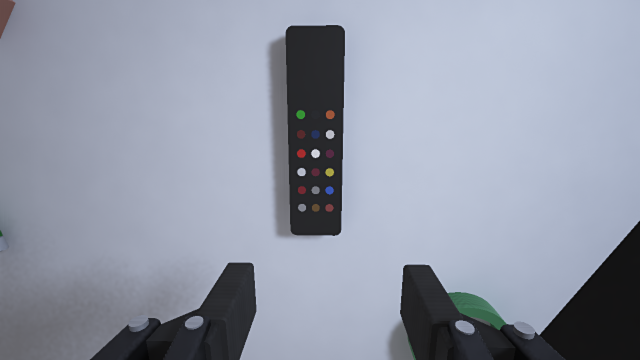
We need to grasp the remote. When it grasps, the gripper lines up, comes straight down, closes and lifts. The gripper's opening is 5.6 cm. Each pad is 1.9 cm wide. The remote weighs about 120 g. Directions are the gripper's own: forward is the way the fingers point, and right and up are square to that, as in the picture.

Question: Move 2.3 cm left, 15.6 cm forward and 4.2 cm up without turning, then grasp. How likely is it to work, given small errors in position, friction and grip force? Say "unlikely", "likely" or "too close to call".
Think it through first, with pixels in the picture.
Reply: Open fingertips: [269, 137] and [334, 137]
Their height above the table: 1.0 cm
Way in: a finger hits the remote at [335, 125].
Answer: unlikely

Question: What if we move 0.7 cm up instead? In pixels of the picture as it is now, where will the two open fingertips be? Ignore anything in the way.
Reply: [254, 271] and [402, 273]

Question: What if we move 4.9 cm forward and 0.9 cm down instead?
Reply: [277, 250] and [379, 251]

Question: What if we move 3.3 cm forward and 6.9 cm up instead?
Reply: [264, 104] and [393, 104]

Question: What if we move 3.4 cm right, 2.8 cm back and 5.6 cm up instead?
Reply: [351, 159] and [584, 159]

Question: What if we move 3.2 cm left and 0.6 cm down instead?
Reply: [176, 299] and [317, 302]

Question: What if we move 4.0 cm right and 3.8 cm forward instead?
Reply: [351, 244] and [463, 245]

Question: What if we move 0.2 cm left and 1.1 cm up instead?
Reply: [248, 263] and [398, 264]

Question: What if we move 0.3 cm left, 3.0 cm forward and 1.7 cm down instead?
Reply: [266, 282] and [379, 284]
